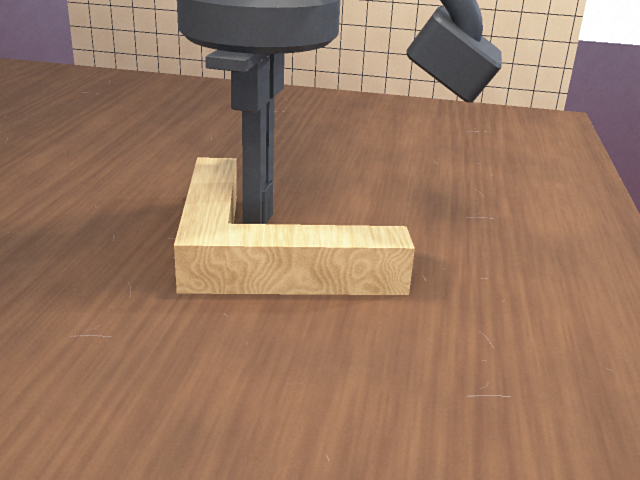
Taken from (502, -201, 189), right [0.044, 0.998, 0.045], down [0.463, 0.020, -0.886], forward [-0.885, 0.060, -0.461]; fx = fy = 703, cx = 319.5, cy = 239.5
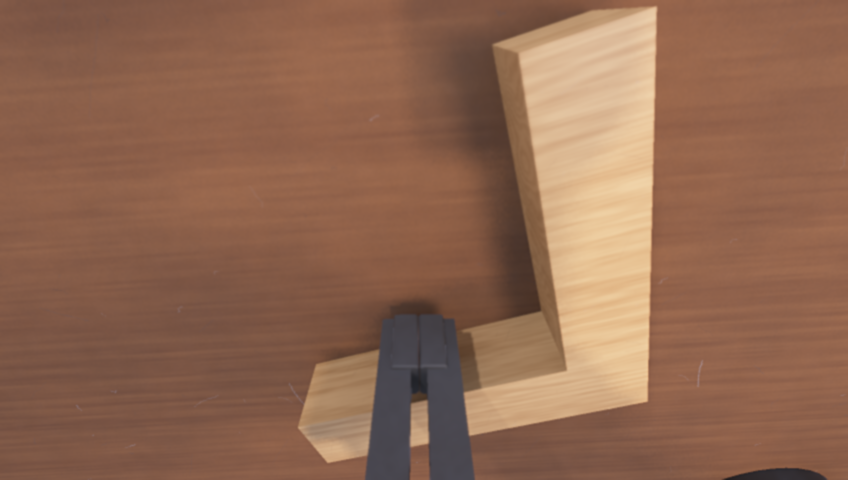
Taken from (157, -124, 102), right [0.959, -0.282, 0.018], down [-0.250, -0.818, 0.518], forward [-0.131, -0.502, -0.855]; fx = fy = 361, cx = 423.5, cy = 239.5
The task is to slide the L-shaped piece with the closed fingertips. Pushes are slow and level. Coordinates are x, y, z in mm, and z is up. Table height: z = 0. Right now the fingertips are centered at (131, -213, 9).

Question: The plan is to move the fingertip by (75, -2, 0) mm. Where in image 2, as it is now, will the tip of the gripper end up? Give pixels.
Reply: (638, 281)

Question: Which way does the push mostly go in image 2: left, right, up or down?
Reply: right

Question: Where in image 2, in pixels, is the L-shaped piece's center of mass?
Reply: (506, 319)

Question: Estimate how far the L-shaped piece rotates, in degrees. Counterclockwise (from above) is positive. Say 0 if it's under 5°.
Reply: 0

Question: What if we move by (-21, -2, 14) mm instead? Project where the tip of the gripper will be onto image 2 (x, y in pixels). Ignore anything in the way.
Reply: (360, 375)

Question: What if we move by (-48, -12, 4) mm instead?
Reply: (305, 383)
